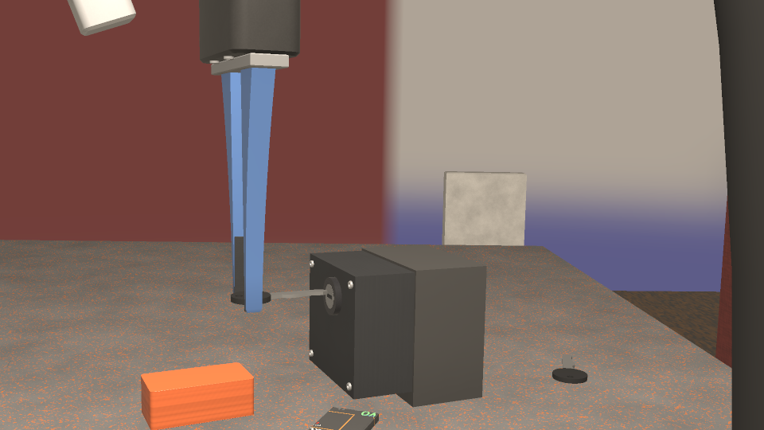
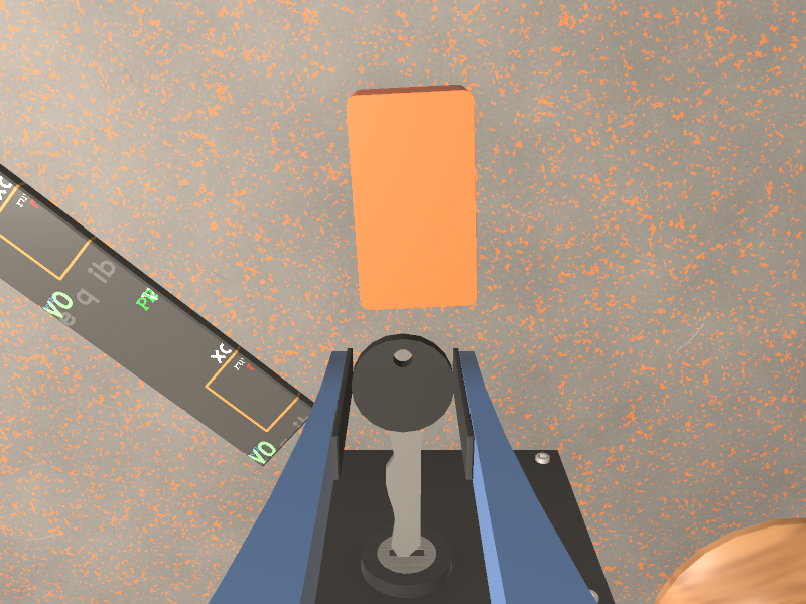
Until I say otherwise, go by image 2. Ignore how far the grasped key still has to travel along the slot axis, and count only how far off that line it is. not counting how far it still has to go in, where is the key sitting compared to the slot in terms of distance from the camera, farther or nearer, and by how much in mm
nearer, 2.8 mm
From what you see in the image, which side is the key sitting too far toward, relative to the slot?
The left
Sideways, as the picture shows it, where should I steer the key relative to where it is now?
Further right
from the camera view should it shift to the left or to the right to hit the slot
to the right
